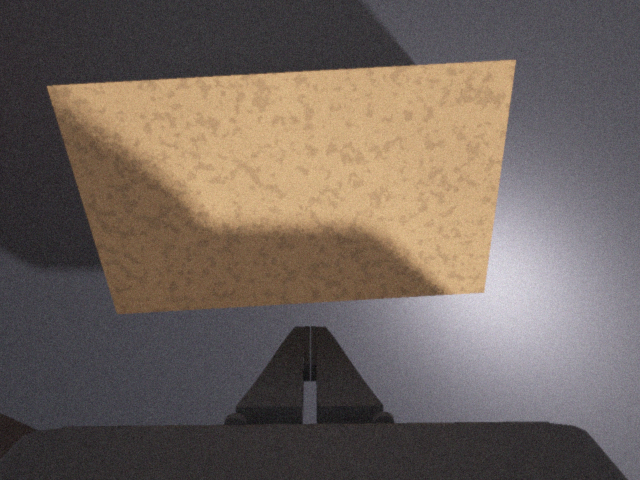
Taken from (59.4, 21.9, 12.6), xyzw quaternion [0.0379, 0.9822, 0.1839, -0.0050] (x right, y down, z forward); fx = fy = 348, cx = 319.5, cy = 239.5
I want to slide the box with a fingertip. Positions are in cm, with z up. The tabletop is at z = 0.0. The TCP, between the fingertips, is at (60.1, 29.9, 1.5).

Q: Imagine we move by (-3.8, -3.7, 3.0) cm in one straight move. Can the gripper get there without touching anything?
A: No

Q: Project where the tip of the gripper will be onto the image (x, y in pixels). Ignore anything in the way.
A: (441, 274)

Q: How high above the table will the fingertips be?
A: 4.5 cm

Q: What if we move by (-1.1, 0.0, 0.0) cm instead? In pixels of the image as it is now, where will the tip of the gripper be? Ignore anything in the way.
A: (339, 331)
